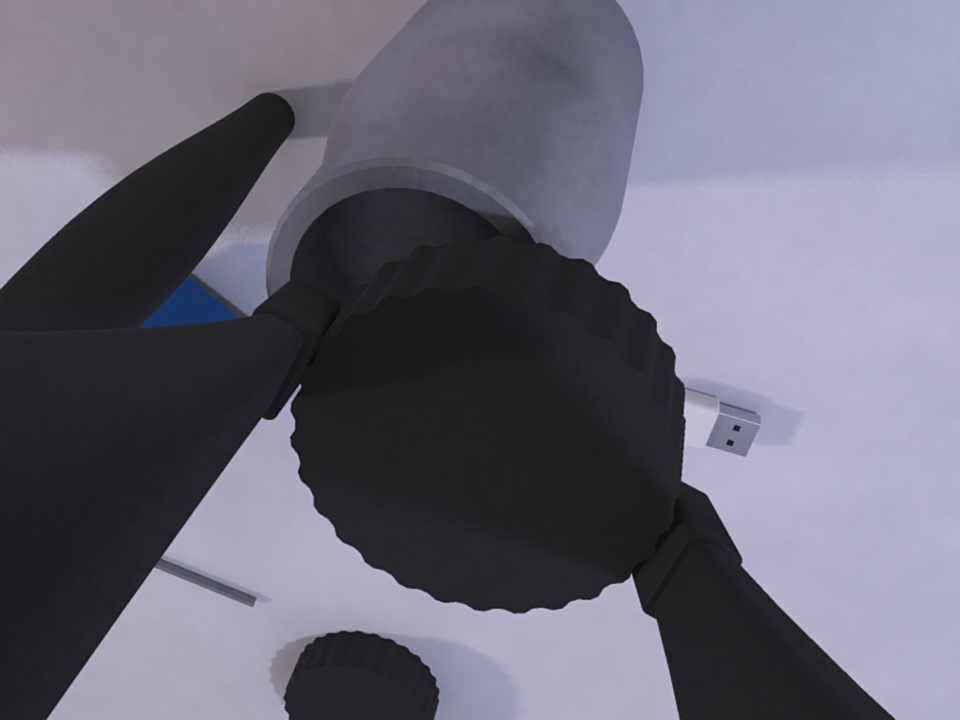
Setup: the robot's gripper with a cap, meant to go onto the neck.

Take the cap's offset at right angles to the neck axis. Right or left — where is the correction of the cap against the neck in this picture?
Left

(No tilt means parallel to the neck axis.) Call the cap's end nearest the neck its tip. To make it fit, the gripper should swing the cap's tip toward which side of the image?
Left

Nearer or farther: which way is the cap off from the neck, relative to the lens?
Farther

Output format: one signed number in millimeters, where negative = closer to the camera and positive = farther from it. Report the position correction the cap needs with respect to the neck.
-5.2

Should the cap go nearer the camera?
Yes
